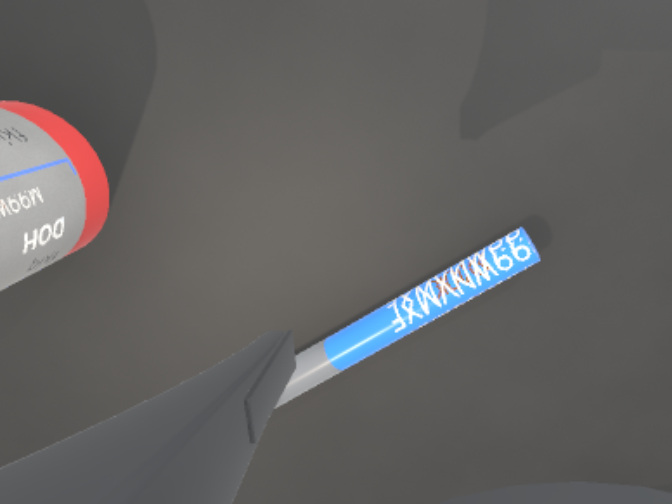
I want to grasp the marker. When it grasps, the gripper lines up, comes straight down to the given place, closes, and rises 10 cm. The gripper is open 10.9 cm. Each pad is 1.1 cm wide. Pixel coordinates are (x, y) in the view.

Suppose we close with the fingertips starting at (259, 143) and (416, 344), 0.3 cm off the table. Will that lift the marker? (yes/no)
yes
